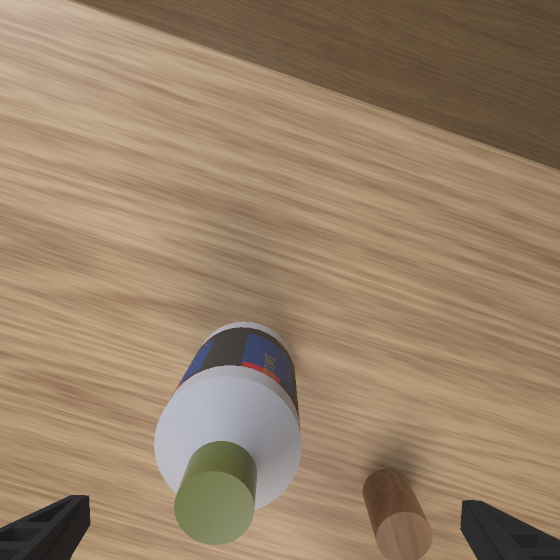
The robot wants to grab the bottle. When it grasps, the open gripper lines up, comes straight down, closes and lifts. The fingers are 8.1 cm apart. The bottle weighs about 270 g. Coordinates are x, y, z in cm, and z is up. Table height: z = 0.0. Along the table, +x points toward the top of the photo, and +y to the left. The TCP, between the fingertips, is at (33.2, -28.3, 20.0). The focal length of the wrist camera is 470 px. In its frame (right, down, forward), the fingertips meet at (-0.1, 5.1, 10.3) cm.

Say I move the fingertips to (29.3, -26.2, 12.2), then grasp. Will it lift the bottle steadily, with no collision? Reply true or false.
true

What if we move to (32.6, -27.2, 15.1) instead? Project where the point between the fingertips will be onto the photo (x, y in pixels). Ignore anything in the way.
(241, 432)

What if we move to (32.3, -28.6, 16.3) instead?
(286, 460)

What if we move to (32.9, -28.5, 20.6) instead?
(284, 545)

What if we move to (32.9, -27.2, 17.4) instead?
(236, 461)
